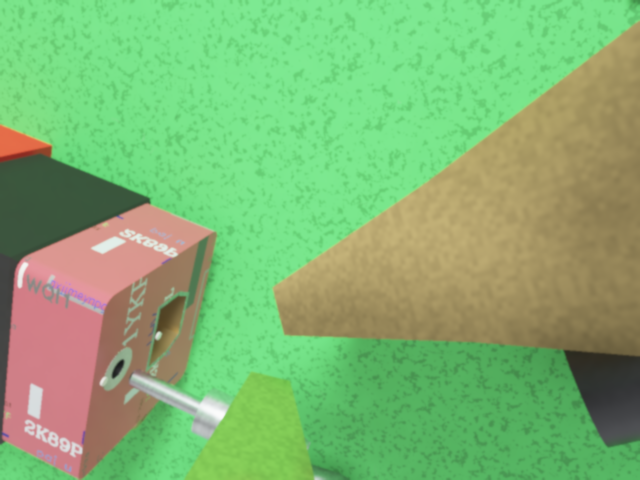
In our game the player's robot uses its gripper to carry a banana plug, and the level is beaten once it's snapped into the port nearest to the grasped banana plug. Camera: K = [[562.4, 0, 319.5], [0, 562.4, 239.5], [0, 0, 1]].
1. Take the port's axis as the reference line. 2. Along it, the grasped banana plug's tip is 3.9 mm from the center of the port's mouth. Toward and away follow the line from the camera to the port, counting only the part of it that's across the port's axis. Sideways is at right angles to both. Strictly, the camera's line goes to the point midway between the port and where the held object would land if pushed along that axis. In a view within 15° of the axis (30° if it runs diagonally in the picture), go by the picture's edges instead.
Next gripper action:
It's lined up and straight, so push it straight in.
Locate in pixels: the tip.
(132, 376)
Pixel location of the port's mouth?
(118, 368)
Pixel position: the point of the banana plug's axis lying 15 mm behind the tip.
(191, 404)
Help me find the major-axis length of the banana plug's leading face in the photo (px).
13
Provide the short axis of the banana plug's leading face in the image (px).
5
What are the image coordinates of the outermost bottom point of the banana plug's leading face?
(129, 382)
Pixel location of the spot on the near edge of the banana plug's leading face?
(130, 375)
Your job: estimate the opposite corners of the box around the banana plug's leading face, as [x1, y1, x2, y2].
[128, 370, 136, 382]
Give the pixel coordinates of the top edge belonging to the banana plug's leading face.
(135, 370)
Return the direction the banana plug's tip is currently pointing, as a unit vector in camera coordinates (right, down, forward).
[-0.92, -0.36, 0.17]
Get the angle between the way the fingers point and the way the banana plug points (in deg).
73
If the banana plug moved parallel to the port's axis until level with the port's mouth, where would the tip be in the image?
(117, 369)
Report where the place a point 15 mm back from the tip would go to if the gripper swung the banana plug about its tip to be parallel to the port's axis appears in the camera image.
(191, 404)
